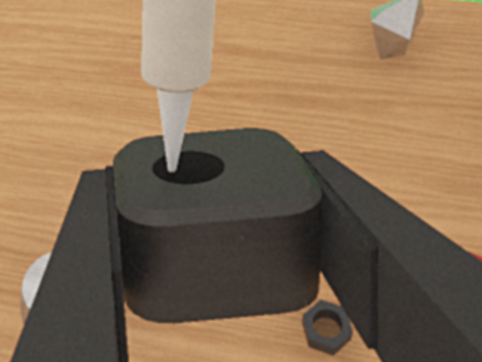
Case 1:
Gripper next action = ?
Swing the gripped part's tail end 5° to the left and 8° away from the viewer, pivoting on its tip. Shift the gripped part 3 mm to the right. Then push it straight in.
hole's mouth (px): [188, 166]
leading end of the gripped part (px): [172, 169]

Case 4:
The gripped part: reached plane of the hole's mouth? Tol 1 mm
yes
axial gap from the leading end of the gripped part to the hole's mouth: 1 mm
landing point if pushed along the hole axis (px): [172, 172]
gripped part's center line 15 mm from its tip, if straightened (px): [167, 84]
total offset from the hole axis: 3 mm
